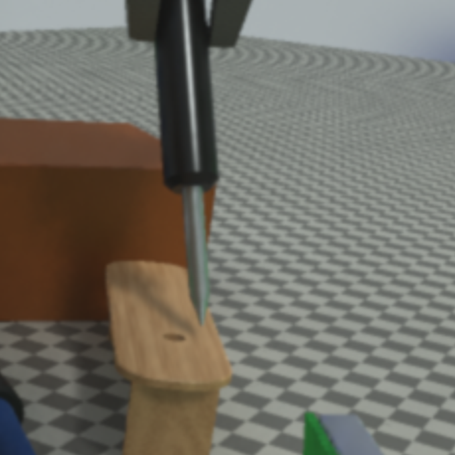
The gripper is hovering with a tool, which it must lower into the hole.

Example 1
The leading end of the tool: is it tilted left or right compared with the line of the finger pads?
Right
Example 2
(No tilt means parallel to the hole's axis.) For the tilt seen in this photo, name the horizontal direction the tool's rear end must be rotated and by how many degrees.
Right, 12°
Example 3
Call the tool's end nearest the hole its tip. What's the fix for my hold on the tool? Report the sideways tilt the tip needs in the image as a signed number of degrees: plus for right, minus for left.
-12°
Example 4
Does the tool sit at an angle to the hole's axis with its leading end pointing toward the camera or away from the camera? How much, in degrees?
Toward, 31°
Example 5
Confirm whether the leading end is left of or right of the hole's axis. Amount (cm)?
Right, 0.60 cm
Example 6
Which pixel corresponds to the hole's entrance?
[174, 337]
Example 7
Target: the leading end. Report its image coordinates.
[201, 325]
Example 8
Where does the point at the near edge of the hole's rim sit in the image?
[173, 341]
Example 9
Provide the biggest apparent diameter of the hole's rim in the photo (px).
23 px
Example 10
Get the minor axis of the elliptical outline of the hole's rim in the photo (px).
8 px
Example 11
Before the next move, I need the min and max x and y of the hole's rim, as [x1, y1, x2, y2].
[162, 333, 185, 341]
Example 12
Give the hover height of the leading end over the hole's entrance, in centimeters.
0.34 cm
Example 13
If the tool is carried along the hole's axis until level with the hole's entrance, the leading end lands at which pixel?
[199, 339]
